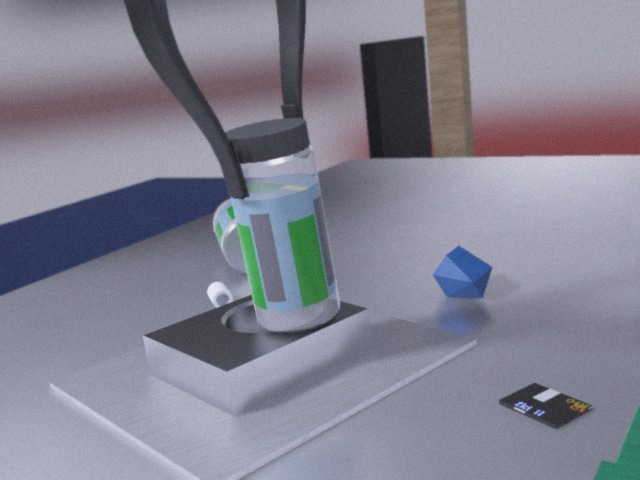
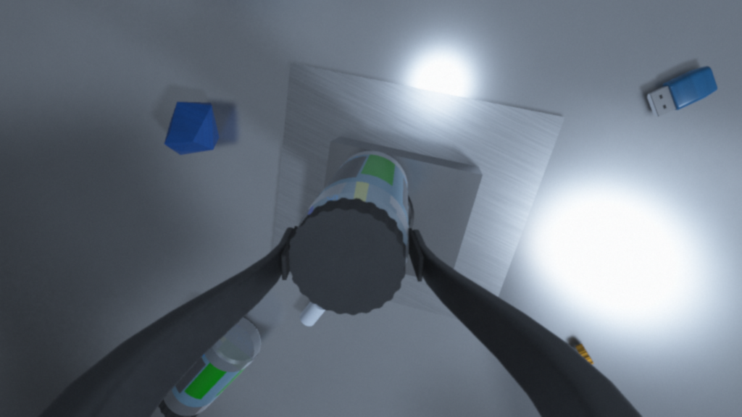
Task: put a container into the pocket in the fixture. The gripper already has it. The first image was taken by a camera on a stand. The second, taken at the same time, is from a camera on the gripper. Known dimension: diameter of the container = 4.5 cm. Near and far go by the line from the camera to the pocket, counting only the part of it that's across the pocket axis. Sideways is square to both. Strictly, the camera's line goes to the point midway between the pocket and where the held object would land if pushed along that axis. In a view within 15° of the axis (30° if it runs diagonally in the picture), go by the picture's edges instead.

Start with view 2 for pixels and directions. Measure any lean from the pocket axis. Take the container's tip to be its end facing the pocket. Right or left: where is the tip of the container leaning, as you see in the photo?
left
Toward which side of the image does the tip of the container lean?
Left
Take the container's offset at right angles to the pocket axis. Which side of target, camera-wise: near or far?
Near.
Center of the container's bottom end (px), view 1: (299, 314)
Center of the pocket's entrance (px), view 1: (272, 313)
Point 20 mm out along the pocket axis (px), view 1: (267, 278)
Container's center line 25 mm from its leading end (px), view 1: (290, 271)
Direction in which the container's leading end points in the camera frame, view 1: [0.17, 0.93, 0.32]
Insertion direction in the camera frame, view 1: [0.11, 0.96, 0.26]
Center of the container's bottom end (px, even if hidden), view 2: (371, 185)
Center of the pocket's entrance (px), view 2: (370, 214)
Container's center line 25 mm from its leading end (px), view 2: (367, 198)
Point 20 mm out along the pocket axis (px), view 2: (364, 226)
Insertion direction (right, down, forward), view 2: [0.18, -0.32, 0.93]
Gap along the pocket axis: 2.3 mm
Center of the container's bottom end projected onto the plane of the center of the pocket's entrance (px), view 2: (372, 185)
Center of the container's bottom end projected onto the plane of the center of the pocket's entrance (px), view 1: (299, 318)
